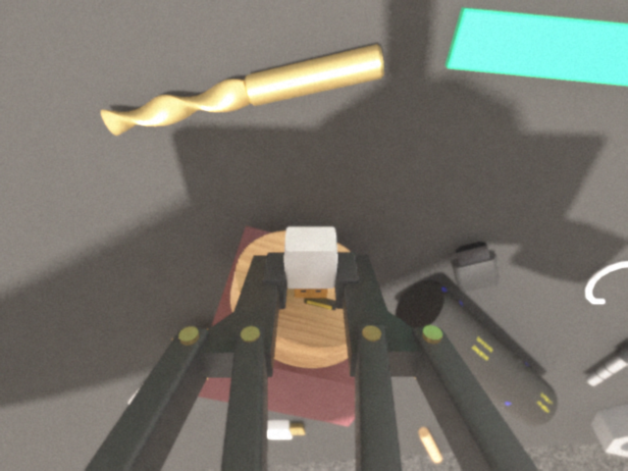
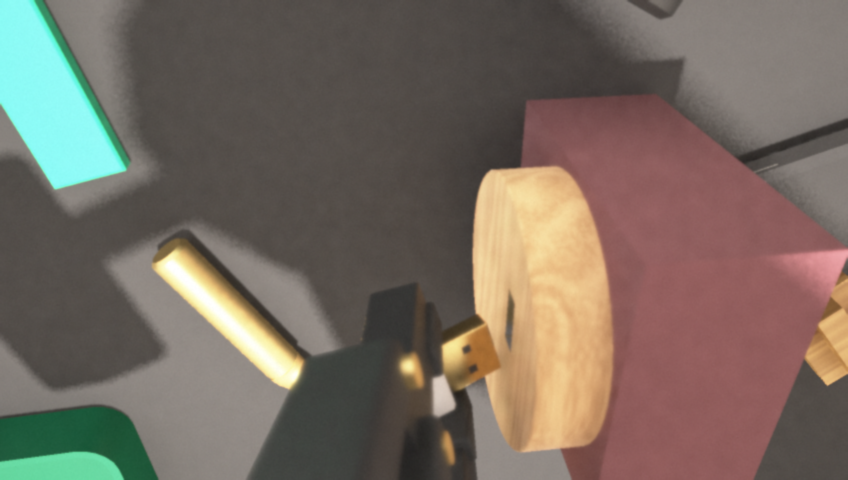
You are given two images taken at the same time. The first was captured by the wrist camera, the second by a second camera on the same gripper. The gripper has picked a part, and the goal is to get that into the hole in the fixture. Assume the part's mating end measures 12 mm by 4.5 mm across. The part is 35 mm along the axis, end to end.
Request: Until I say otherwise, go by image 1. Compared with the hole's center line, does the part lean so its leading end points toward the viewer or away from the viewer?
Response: Away

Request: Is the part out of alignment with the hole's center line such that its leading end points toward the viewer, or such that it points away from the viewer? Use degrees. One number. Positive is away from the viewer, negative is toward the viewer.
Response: 19

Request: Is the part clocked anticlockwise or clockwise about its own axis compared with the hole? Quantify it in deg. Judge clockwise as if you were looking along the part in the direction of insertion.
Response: Anticlockwise, 6 deg

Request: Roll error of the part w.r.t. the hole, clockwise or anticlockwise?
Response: Anticlockwise

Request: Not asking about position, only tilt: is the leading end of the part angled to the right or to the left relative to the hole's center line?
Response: Right

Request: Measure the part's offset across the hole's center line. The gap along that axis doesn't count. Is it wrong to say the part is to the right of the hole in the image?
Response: Yes

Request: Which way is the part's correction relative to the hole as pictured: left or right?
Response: Right

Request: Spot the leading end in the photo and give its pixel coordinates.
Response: [310, 292]

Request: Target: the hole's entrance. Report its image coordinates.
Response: [320, 301]

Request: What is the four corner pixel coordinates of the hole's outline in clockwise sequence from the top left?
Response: [304, 292], [336, 300], [336, 311], [303, 303]

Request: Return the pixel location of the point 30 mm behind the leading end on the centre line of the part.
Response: [310, 248]

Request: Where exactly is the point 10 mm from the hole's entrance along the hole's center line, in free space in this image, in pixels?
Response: [328, 284]

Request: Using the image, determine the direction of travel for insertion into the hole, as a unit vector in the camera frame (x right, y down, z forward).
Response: [-0.29, 0.73, 0.62]

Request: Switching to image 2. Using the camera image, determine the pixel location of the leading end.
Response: [490, 340]

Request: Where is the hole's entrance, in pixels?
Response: [509, 320]

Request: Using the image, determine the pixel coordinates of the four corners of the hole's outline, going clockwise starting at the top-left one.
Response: [508, 287], [515, 303], [510, 353], [504, 336]

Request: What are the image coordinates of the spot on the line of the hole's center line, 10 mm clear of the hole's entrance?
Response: [460, 324]

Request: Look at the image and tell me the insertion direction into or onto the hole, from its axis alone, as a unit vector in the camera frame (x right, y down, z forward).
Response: [0.99, -0.07, 0.10]

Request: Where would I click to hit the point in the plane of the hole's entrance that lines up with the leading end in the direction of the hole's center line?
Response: [508, 338]

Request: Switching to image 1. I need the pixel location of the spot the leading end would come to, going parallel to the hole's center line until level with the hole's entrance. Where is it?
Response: [308, 298]
